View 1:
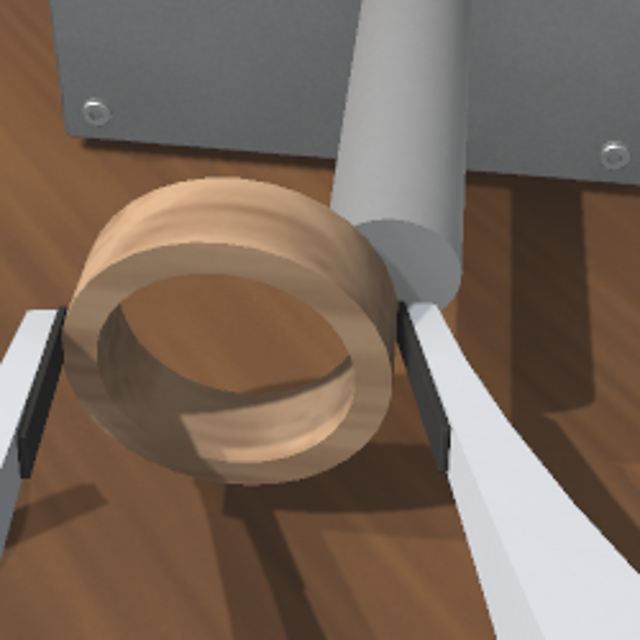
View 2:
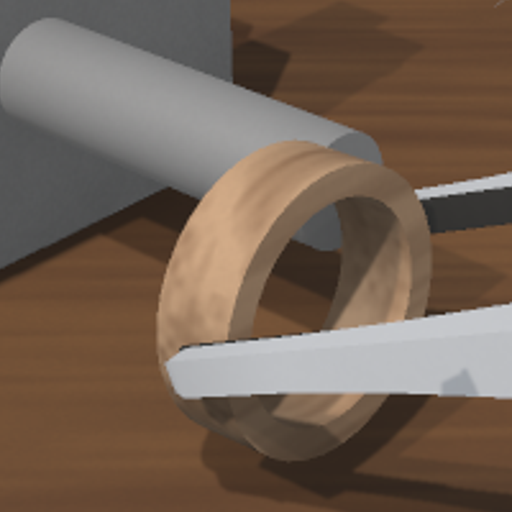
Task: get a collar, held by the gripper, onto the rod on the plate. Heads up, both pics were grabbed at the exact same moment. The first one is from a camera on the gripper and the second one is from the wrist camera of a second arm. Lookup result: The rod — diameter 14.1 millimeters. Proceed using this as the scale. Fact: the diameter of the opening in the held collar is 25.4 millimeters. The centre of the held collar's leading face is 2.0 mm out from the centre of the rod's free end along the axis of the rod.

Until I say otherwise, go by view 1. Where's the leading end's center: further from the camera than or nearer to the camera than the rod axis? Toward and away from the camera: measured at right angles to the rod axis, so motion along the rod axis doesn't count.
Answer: Further
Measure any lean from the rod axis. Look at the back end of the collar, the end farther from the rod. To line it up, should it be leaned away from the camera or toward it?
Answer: Away
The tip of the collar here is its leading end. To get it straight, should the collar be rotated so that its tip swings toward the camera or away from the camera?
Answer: Toward the camera
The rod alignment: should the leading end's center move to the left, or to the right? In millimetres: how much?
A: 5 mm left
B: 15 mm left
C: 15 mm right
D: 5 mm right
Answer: C
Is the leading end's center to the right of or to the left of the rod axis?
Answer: Left
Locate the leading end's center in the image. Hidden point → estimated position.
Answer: [239, 306]
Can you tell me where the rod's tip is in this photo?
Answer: [390, 273]
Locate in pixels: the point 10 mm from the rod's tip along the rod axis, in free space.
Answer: [383, 344]
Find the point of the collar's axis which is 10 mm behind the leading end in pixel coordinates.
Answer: [224, 373]
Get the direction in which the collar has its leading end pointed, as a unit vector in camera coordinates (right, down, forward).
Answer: [0.15, -0.68, 0.71]
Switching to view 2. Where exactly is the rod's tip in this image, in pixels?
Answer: [342, 191]
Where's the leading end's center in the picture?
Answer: [264, 285]
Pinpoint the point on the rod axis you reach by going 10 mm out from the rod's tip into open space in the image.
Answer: [410, 218]
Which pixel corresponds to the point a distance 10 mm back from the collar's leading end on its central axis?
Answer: [333, 312]
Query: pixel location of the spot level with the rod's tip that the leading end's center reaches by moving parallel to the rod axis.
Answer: [250, 279]
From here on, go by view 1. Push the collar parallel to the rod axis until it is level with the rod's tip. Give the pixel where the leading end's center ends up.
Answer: [242, 293]
